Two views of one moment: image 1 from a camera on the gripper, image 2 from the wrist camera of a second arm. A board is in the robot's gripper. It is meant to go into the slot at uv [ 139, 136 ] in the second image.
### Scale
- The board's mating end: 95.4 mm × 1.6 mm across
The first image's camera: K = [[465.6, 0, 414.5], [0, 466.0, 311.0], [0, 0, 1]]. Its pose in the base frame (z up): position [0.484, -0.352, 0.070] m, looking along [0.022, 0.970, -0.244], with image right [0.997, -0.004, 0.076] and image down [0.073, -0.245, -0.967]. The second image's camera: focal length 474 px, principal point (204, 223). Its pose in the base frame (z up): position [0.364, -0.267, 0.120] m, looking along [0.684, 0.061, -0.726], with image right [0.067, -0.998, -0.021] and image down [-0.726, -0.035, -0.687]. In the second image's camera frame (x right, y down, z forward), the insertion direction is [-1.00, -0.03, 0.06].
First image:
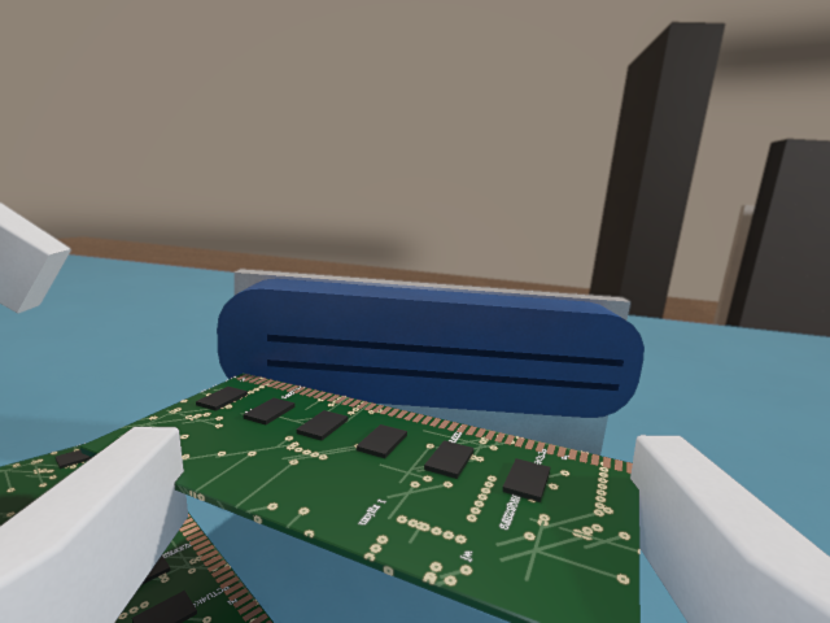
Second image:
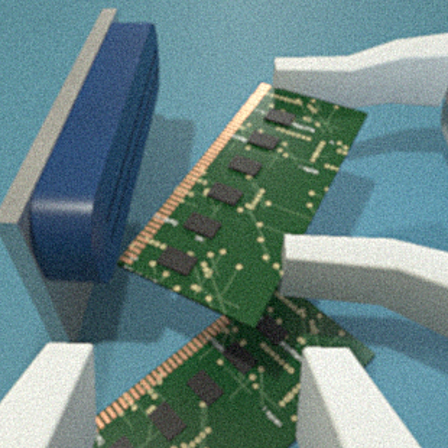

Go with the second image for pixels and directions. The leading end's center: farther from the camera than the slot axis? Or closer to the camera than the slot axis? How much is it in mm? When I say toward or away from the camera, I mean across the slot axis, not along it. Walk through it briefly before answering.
The second image: leading end at (201, 158), slot at (139, 136)
The first image: leading end at (405, 413), slot at (444, 375)
Let g be the gap along the axis, d the offset away from the second image's camera, and s the offset downward in the second image
s ≈ 6.9 mm
In the second image it looks 20.2 mm out along the axis: 0.98 g + 0.2 d = 20.2
In the first image it looks 6.9 mm out along the axis: 0.38 g + 0.73 d + 0.57 s = 6.9
Solving: g = 22.1 mm, d = -7.5 mm
=> closer, 7.5 mm
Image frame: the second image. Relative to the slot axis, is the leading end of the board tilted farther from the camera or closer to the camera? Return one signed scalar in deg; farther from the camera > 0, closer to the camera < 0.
+19
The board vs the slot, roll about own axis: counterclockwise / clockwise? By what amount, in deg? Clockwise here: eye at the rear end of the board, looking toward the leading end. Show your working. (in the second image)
Across its leading end, its midline runs from (121, 257) to (259, 87)
Matched to the slot, that would run from (120, 251) to (258, 93)
So it's rolled about 3° counterclockwise
=> counterclockwise, 3°
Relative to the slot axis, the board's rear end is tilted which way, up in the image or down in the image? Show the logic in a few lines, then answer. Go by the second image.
Leading end at (201, 158)
30 mm back along its center line: (286, 189)
If it were straight, that would be at (293, 161)
The difference has a component of 26.6 px down in the image
At about 3.18 px/mm, that's 26.6 / 3.18 = 8.4 mm
Its rear end leans asin(8.4 / 30) = 16° that way, so its leading end points up in the image
=> down
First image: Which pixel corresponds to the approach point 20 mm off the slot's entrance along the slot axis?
(449, 408)
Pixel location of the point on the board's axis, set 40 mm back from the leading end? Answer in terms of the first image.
(287, 523)
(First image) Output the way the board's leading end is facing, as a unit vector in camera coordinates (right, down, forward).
[0.42, -0.22, 0.88]
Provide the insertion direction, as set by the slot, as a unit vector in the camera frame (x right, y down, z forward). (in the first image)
[0.00, -0.24, 0.97]
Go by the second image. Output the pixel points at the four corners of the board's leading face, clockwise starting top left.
(259, 85), (258, 89), (121, 259), (120, 255)
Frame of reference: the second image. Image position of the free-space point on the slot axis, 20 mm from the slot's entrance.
(197, 137)
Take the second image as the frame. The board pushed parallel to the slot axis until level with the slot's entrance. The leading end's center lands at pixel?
(134, 157)
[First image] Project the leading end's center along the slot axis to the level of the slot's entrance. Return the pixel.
(406, 375)
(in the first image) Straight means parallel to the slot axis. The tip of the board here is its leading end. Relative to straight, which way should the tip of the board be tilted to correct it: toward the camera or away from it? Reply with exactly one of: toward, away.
toward
